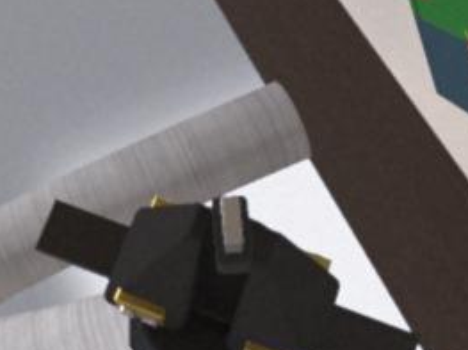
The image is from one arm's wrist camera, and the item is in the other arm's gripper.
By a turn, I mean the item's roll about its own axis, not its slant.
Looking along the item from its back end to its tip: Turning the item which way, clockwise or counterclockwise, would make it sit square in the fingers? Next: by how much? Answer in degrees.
Counterclockwise, 24 degrees
